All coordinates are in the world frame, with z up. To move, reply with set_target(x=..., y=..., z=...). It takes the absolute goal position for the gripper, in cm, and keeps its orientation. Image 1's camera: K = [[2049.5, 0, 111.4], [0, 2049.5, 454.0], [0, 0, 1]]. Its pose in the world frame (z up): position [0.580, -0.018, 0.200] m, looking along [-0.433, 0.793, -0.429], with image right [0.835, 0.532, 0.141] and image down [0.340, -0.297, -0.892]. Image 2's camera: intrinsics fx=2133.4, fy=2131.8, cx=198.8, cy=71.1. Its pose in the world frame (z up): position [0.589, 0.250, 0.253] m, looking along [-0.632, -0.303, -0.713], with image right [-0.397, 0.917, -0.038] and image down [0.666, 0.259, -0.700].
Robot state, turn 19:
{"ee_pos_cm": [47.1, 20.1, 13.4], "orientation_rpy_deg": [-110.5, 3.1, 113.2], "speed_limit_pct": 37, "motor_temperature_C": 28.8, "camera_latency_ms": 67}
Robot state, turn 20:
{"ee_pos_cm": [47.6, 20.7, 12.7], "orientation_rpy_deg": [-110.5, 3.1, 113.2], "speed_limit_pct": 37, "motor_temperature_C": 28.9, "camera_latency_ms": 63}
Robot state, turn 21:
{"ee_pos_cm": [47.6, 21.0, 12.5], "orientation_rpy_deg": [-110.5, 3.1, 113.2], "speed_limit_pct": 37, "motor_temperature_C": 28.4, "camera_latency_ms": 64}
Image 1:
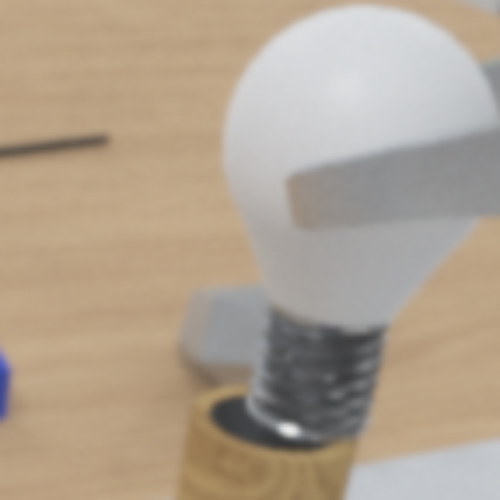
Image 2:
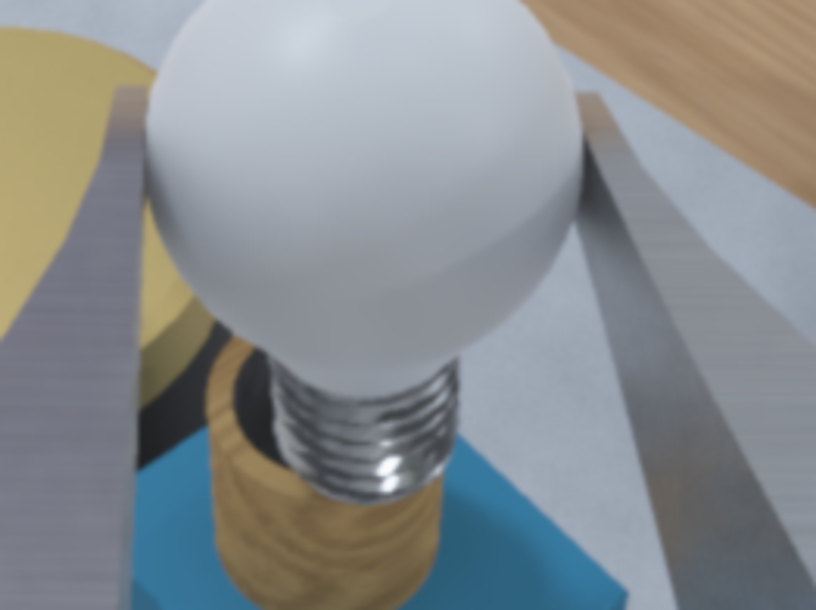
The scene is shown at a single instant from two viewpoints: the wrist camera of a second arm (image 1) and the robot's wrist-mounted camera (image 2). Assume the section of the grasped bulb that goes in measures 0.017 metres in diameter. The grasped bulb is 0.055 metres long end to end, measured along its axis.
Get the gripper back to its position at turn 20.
set_target(x=47.6, y=20.7, z=12.7)

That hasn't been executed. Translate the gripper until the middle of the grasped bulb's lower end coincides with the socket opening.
set_target(x=47.4, y=20.5, z=12.5)
